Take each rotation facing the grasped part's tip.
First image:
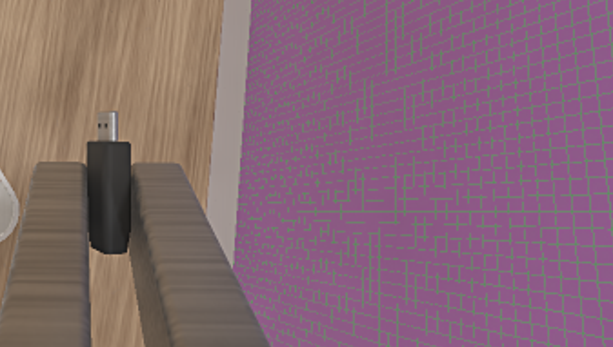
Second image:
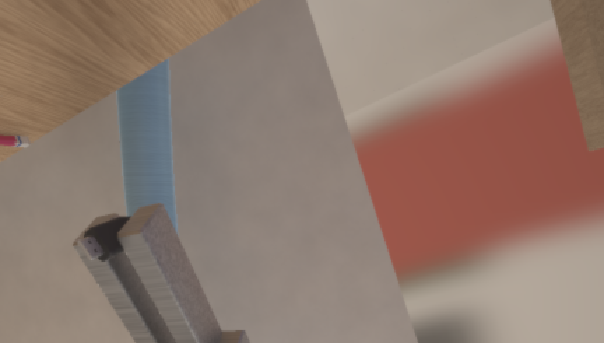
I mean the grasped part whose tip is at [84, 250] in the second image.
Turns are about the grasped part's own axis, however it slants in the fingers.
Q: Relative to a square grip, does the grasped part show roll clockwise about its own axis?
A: No
